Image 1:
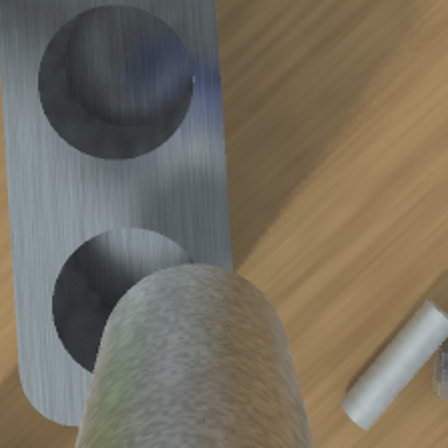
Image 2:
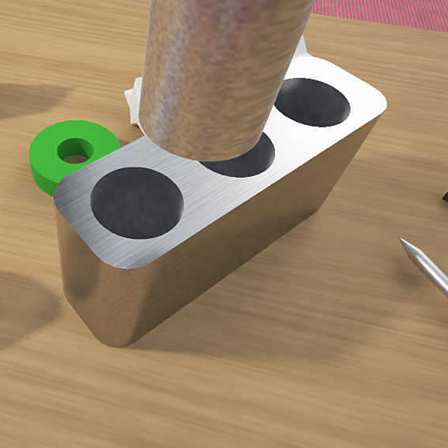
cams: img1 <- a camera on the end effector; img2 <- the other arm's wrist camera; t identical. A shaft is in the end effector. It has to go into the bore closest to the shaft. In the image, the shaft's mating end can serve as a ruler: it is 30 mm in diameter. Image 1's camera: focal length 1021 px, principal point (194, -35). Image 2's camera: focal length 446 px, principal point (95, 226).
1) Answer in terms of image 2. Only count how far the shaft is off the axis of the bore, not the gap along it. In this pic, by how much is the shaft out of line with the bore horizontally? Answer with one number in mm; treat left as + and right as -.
-12.9 mm

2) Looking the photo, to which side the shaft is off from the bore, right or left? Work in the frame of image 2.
Right

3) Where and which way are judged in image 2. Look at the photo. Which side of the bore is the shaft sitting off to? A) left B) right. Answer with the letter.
B

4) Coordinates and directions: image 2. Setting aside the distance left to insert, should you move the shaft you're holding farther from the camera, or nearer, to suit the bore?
Farther
